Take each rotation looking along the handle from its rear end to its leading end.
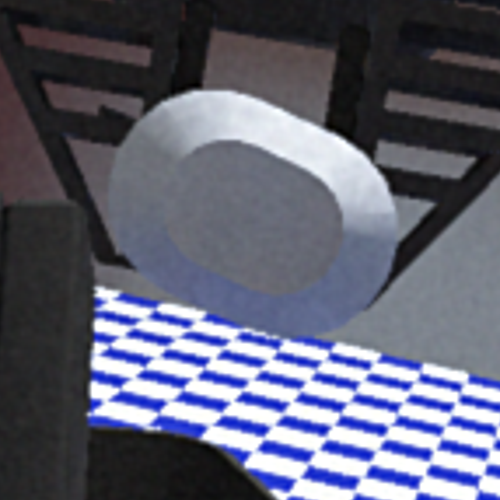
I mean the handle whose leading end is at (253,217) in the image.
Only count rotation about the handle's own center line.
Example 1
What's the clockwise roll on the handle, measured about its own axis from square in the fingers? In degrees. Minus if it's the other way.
-15
